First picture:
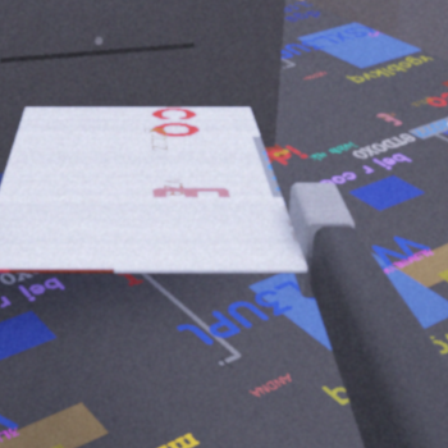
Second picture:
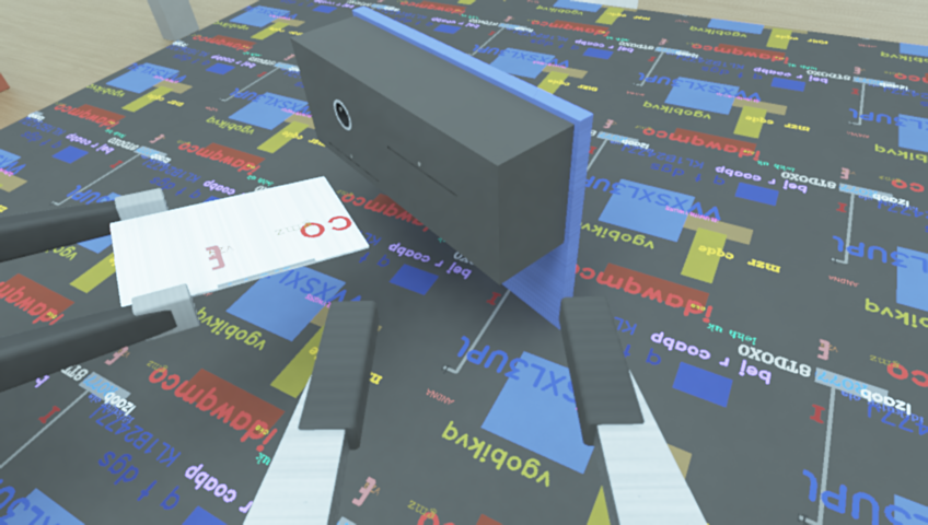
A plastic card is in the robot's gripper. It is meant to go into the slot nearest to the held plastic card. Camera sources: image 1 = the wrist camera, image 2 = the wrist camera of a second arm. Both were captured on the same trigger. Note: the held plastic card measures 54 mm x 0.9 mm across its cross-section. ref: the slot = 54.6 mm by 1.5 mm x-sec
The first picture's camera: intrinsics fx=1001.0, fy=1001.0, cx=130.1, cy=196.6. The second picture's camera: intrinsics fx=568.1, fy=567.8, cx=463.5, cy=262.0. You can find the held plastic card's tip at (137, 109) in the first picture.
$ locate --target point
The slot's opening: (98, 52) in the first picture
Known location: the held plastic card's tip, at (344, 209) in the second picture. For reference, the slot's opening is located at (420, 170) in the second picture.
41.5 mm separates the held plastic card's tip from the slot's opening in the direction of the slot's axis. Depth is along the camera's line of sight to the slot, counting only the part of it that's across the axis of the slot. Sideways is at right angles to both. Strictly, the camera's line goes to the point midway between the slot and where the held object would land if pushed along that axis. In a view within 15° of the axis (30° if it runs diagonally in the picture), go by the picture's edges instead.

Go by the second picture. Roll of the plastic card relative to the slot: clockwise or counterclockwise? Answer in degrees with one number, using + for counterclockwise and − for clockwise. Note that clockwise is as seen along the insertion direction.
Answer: -1

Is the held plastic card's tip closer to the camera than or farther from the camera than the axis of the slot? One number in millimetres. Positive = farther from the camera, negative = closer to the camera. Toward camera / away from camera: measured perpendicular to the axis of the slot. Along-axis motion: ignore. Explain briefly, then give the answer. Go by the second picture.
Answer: The second picture: tip at (344, 209), slot at (420, 170)
The first picture: tip at (137, 109), slot at (98, 52)
Let g be the gap along the axis, d the offset away from the second picture's camera, and s the offset downward in the second picture
s ≈ 0.5 mm
In the second picture it looks 35.9 mm out along the axis: 0.9 g + 0.44 d = 35.9
In the first picture it looks 3.3 mm across the axis (right is positive): -0.95 d + 0.32 s = 3.3
Solving: g = 41.5 mm, d = -3.3 mm
Answer: -3.3

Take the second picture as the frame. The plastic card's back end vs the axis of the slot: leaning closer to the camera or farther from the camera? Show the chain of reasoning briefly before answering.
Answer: If it were straight, the plastic card would be seen about 72° from end-on
It's seen about 76° from end-on
Its back end leans 76 - 72 = 4° farther from the camera, so its tip points closer to the camera
Answer: farther

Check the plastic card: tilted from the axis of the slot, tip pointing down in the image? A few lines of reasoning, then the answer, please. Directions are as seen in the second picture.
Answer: Tip at (344, 209)
50 mm back along its center line: (220, 240)
If it were straight, that would be at (232, 266)
The difference has a component of 28.7 px up in the image
At about 2.66 px/mm, that's 28.7 / 2.66 = 10.8 mm
Its back end leans asin(10.8 / 50) = 12° that way, so its tip points down in the image
Answer: yes
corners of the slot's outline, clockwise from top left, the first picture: (2, 57), (191, 43), (191, 48), (3, 63)
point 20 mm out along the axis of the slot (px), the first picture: (111, 81)
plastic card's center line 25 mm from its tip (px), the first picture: (138, 144)
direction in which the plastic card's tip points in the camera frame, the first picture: [0.00, -0.39, 0.92]
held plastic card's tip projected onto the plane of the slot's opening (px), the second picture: (424, 169)
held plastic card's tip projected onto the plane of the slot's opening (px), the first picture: (109, 46)
